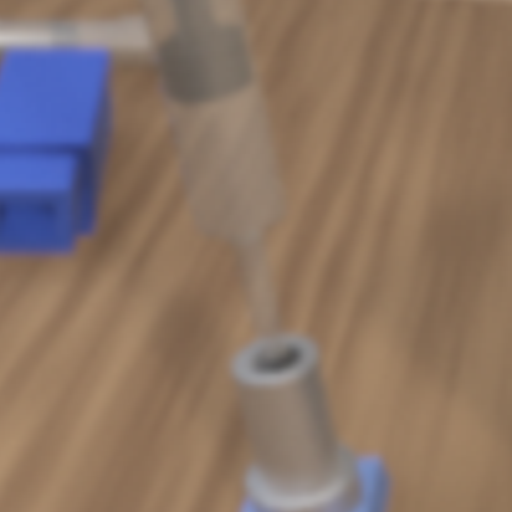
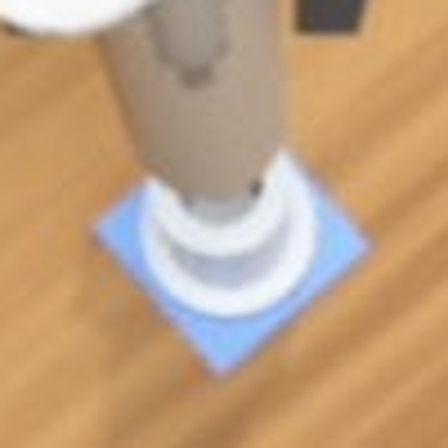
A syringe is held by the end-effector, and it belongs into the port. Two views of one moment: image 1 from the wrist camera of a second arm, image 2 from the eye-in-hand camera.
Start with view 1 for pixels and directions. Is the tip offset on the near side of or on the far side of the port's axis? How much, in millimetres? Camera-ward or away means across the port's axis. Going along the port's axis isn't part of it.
0.0 mm
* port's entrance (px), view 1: [275, 359]
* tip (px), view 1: [273, 351]
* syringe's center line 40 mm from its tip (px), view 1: [207, 72]
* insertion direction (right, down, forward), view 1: [0.20, 0.88, 0.42]
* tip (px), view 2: [218, 180]
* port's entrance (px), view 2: [219, 183]
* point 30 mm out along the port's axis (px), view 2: [201, 91]
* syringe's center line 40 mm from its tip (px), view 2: [192, 48]
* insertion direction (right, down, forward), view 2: [0.00, 0.03, 1.00]
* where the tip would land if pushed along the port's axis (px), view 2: [219, 183]
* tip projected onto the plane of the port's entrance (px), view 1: [275, 359]
